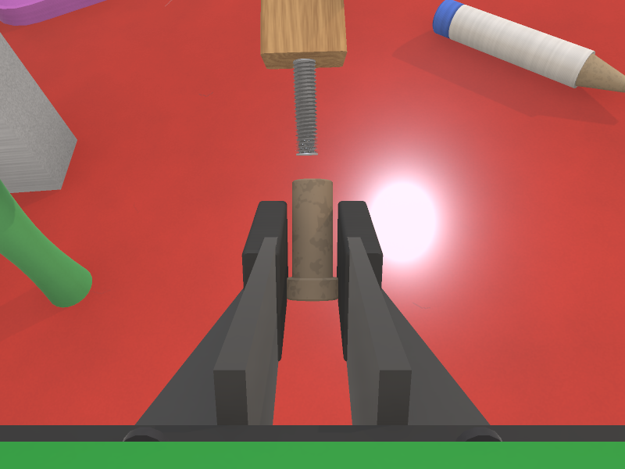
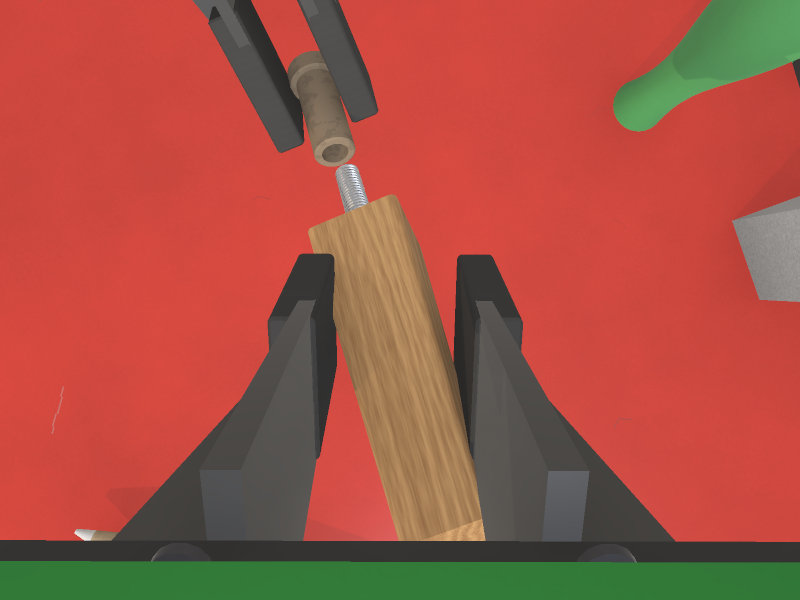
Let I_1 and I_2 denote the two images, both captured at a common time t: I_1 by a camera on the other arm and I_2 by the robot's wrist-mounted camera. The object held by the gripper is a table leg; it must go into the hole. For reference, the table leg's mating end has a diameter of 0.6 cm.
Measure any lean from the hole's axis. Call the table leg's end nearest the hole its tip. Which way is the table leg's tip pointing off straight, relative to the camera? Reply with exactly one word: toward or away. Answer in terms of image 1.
away
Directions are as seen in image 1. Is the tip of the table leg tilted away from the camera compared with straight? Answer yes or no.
yes
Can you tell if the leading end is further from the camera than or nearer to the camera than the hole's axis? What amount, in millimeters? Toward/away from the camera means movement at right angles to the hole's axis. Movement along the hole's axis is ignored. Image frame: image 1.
0 mm
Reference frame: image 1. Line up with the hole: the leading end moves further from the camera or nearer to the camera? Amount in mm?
0 mm
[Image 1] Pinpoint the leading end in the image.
[307, 155]
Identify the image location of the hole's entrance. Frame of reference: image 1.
[312, 181]
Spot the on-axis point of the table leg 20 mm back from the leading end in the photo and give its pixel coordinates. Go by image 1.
[304, 75]
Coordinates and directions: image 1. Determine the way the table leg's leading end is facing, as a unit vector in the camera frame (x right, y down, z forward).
[0.03, 0.99, 0.12]
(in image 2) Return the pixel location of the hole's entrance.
[335, 153]
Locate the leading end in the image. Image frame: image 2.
[346, 172]
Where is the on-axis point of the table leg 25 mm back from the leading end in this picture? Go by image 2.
[367, 244]
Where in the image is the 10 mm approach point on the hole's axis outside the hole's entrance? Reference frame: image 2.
[343, 183]
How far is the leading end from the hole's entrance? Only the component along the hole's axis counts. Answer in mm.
7 mm
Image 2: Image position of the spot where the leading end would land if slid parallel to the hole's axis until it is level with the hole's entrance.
[341, 152]
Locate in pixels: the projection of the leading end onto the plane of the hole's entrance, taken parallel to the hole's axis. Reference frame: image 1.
[307, 181]
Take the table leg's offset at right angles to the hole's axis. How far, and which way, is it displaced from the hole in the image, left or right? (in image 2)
1 mm right
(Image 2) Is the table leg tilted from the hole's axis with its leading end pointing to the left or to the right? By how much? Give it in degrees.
0°
